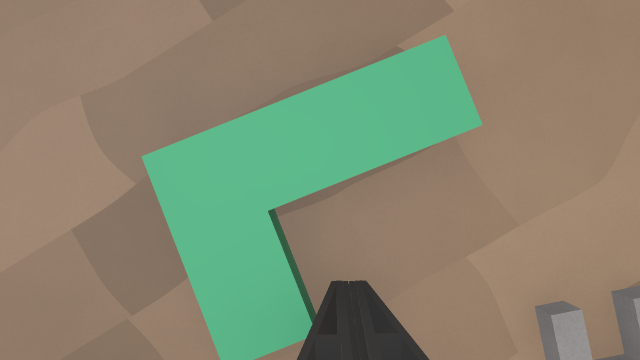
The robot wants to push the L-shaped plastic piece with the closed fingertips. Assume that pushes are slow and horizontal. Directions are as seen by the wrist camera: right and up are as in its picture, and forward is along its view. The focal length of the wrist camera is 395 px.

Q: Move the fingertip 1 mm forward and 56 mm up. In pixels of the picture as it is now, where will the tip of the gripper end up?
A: [347, 114]

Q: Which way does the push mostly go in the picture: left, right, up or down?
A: up

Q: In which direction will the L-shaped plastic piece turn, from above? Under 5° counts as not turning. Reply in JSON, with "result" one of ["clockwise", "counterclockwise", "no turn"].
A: {"result": "counterclockwise"}

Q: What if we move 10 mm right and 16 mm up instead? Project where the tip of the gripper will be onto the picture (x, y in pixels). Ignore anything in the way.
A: [382, 251]

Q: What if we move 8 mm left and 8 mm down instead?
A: [322, 336]

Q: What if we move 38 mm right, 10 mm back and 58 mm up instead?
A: [498, 99]

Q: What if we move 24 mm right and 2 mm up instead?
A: [431, 299]

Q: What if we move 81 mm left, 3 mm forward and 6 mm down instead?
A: [72, 326]
